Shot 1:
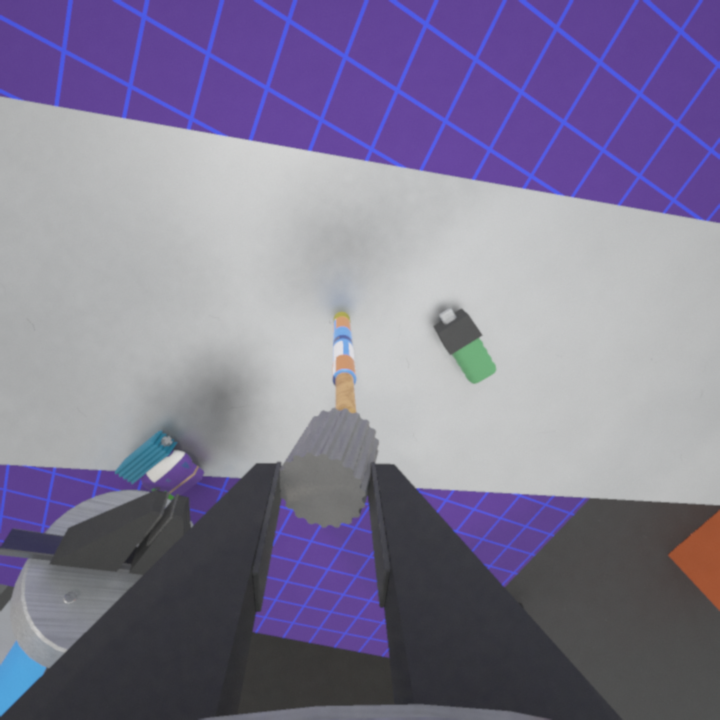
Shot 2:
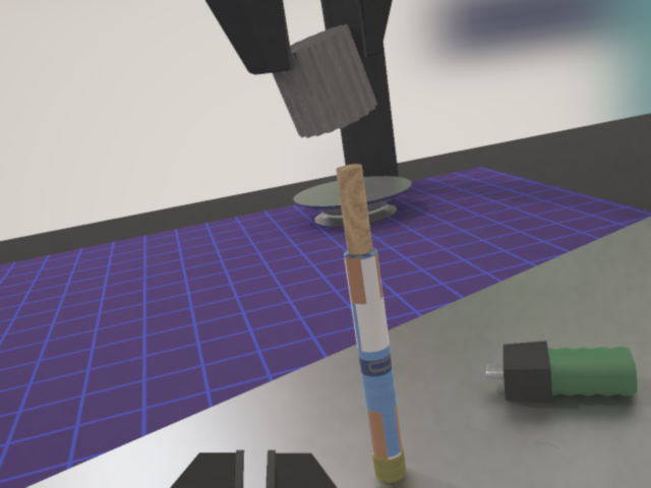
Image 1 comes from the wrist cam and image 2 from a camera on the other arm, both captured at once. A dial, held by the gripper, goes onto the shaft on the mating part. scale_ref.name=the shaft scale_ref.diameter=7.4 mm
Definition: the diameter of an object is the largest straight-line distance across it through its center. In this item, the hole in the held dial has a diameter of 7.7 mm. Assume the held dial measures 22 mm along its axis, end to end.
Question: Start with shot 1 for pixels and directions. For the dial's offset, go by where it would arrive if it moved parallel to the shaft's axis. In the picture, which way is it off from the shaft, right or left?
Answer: left
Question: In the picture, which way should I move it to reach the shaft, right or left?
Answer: right
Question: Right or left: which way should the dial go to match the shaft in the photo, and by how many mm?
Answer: Right, 2 mm
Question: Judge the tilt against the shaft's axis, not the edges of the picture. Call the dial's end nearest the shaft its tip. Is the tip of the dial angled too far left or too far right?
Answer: Too far right
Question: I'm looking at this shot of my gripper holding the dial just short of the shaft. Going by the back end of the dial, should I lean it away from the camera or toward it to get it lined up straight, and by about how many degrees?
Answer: Away from the camera, 4°
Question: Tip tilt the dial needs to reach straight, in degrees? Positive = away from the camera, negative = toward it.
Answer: -4°
